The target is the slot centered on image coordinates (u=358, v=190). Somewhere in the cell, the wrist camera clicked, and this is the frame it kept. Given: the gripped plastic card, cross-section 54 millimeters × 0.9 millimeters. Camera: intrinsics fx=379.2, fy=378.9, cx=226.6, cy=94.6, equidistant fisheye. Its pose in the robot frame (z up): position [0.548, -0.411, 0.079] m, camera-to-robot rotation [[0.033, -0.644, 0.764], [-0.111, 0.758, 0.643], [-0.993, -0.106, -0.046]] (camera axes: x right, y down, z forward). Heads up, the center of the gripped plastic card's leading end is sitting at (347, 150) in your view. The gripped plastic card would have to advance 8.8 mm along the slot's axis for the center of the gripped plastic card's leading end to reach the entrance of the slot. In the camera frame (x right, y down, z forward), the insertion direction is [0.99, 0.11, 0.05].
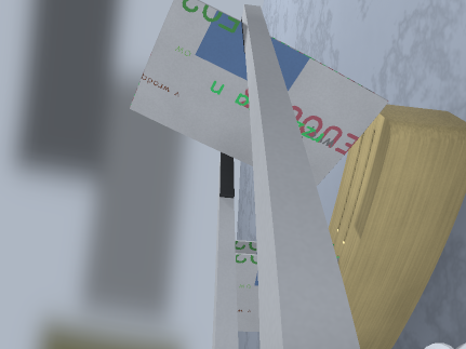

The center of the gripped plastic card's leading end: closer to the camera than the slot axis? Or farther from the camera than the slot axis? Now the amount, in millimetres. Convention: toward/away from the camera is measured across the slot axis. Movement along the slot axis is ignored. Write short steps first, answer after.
Tip at (347, 150), slot at (358, 190)
Gap along the axis ≈ 8.8 mm
Pushed straight in, it lands at (367, 151)
Its miss has a component of 5.6 px closer to the camera
Scale that way ≈ 0.96 px/mm
Offset = 5.6 / 0.96 = 5.8 mm
So: closer, 5.8 mm
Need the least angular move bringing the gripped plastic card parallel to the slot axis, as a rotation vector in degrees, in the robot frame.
[-18, -9, 0]
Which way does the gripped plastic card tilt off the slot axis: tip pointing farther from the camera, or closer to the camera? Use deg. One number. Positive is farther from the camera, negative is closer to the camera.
8
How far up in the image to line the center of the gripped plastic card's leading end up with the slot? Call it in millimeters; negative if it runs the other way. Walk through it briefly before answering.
Tip at (347, 150), slot at (358, 190)
Gap along the axis ≈ 8.8 mm
Pushed straight in, it lands at (367, 151)
Its miss has a component of 38.9 px up in the image
Scale that way ≈ 2.39 px/mm
Offset = 38.9 / 2.39 = 16.3 mm
So: -16.3
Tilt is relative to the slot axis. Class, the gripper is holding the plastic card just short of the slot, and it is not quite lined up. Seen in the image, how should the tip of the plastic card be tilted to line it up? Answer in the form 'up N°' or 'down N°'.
up 19°
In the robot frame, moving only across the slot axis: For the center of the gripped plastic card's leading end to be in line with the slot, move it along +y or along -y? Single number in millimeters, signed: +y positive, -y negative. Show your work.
Move down in the image ≈ 16.3 mm, along [-0.77, 0.64, 0.00]
Move farther from the camera ≈ 5.8 mm, along [0.64, 0.77, 0.00]
y: 16.3 × 0.64 + 5.8 × 0.77 = 14.9 mm
So: 14.9
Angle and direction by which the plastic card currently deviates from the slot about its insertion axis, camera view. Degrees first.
18° clockwise
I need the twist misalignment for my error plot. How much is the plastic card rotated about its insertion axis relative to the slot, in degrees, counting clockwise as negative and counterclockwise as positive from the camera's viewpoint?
-18°
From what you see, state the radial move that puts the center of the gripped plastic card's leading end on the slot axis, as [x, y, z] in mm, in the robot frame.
[-8.7, 14.9, 0.0]
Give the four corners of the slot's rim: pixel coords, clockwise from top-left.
(373, 132), (374, 133), (344, 241), (343, 239)
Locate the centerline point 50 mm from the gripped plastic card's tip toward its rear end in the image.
(238, 97)
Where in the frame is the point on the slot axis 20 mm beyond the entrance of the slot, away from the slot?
(314, 188)
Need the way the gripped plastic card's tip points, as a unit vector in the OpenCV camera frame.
[0.89, 0.43, 0.12]
